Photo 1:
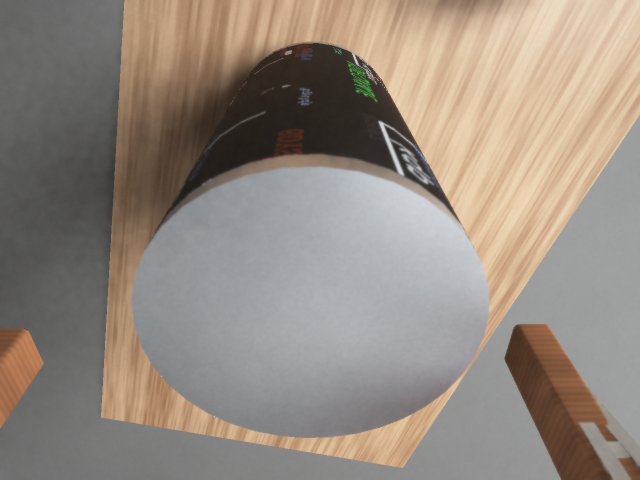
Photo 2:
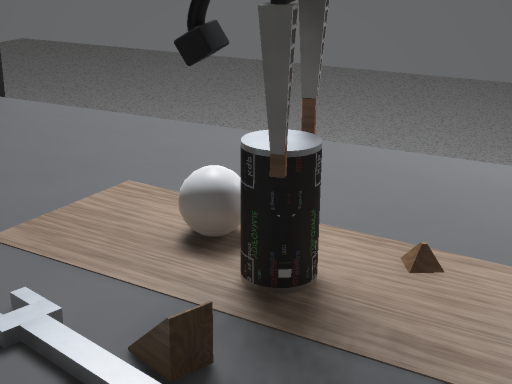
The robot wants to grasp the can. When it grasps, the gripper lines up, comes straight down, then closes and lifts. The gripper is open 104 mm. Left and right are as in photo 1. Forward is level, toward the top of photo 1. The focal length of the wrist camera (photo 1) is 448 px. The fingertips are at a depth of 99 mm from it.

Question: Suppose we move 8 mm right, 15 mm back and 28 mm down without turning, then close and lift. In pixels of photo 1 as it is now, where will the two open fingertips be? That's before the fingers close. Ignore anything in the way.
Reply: [134, 313] and [489, 310]

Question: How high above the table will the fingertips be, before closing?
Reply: 84 mm

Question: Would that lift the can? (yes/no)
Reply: no
